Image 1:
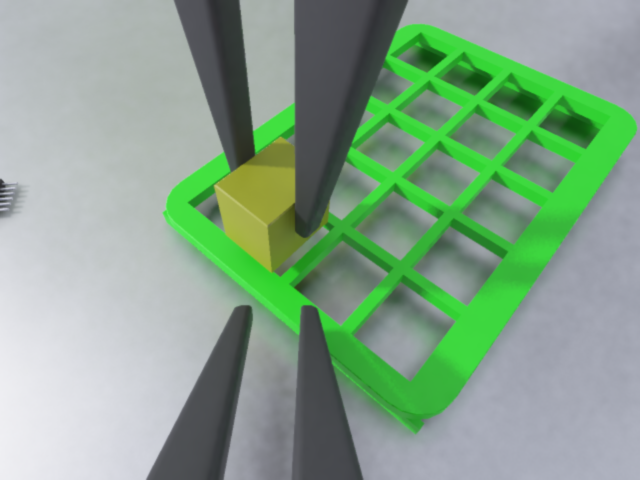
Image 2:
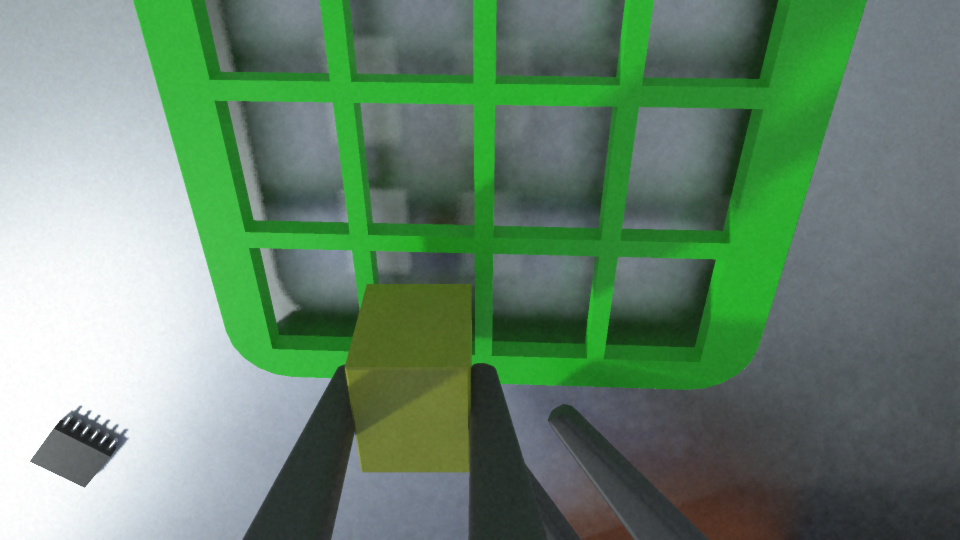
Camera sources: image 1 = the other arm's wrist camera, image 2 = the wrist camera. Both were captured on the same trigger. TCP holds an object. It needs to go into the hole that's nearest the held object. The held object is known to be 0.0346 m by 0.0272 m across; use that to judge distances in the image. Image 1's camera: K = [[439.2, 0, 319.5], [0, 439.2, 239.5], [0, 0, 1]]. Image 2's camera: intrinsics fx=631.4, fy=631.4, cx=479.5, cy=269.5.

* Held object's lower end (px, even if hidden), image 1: x=277, y=228
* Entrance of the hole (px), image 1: x=285, y=233
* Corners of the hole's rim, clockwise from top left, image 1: x=234, y=240, x=289, y=195, x=334, y=226, x=280, y=277
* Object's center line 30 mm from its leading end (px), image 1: x=274, y=183
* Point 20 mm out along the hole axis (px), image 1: x=282, y=205
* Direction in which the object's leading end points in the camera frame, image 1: [-0.05, 0.55, 0.84]
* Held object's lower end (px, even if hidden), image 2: x=422, y=334
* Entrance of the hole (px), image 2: x=425, y=305
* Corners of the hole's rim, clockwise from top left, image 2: x=370, y=250, x=474, y=253, x=475, y=355, x=381, y=352
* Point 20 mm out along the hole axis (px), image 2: x=416, y=352
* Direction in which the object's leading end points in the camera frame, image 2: [0.00, -0.55, 0.84]
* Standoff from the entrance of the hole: 7.8 mm
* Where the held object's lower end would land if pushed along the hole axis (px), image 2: x=425, y=317
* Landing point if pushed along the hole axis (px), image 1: x=278, y=239
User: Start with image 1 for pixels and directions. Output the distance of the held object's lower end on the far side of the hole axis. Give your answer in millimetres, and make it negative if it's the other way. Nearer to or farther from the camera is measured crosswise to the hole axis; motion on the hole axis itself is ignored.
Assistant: -2.7
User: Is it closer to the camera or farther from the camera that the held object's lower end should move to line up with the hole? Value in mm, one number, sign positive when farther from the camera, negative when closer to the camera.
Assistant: 2.7
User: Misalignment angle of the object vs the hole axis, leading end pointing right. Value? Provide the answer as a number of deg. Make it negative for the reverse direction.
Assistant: -1.8
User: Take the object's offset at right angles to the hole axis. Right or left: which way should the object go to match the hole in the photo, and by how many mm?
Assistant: Right, 3.2 mm
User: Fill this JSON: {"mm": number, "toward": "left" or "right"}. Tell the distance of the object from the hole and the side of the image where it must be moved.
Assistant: {"mm": 3.2, "toward": "right"}
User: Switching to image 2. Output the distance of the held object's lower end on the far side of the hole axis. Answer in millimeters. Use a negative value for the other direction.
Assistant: 4.1
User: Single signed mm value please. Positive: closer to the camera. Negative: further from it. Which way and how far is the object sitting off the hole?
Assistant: -4.1
